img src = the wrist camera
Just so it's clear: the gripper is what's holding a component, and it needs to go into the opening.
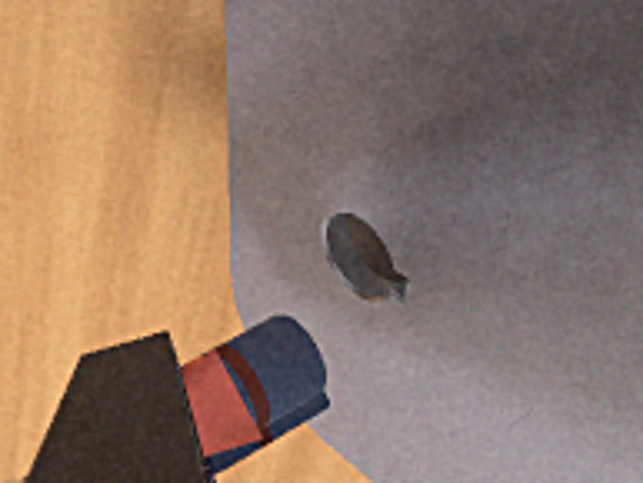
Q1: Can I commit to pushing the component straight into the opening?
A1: No. Swing the component's back end 4.6° toward the bottom of the picture and 2.8° nearer to the camera, pivoting on its tip. Twist it 37.4° anticlockwise, as seen from its back end. Move the component 4.9 mm toward the top of the picture and 4.2 mm nearer to the camera. Then slide it straight in.
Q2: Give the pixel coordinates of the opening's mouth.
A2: (357, 256)
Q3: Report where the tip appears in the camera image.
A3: (298, 353)
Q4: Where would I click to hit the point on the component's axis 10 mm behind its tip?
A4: (222, 397)
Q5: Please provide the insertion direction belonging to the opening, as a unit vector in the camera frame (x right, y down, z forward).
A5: [0.78, -0.49, 0.37]
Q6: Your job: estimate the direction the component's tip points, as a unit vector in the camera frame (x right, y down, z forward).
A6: [0.84, -0.44, 0.32]
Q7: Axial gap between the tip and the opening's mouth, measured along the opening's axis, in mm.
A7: 10.2 mm
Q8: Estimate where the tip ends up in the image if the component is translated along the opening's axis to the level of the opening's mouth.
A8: (365, 306)
